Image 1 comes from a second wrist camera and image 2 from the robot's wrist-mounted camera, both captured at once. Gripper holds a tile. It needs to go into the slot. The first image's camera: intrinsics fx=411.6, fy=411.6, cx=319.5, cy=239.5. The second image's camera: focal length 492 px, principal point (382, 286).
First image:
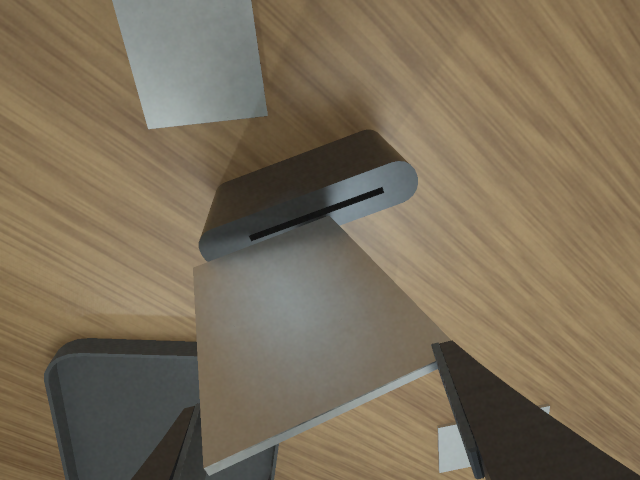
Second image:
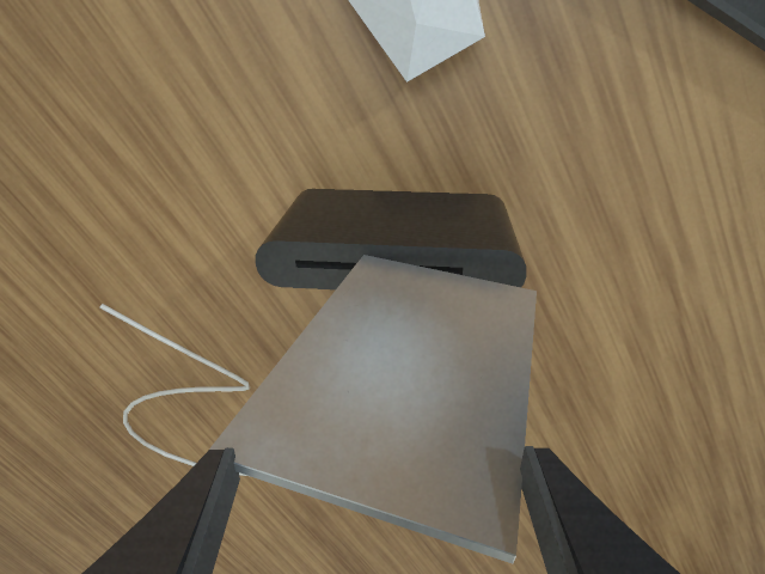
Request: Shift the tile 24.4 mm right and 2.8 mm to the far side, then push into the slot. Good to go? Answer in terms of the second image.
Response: Not yet. That move goes the wrong way. Swing the tile's back end 12° right, pivoting on its leading end. Twist it 4° counterclockwise, as seen from its back end. Shift the tile 24.4 mm left and 2.8 mm to the far side. Then guide it straight in.
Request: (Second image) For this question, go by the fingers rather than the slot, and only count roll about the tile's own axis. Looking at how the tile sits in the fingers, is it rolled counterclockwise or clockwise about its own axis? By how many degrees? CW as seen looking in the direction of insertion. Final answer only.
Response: Clockwise, 4°
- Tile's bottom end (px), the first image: (263, 243)
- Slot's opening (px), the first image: (315, 214)
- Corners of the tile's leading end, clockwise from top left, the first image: (192, 267), (329, 215), (330, 220), (195, 272)
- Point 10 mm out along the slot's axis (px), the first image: (318, 224)
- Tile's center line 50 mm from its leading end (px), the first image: (291, 304)
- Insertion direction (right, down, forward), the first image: [-0.11, -0.45, 0.88]
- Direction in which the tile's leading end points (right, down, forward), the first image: [-0.29, -0.37, 0.88]
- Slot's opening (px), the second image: (378, 267)
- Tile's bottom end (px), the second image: (446, 275)
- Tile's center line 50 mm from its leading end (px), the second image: (410, 360)
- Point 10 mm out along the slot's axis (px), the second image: (375, 280)
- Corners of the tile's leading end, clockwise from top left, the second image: (364, 254), (536, 290), (534, 297), (363, 260)
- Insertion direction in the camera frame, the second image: [0.10, -0.49, 0.87]
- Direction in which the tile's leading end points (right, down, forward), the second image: [0.30, -0.47, 0.83]
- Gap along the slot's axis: 6.3 mm
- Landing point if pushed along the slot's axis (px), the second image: (446, 266)
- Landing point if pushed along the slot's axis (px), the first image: (264, 236)
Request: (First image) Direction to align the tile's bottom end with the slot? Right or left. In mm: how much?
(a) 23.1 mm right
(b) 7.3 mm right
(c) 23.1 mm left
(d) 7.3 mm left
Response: a
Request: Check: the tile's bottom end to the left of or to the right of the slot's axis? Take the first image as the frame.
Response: Left
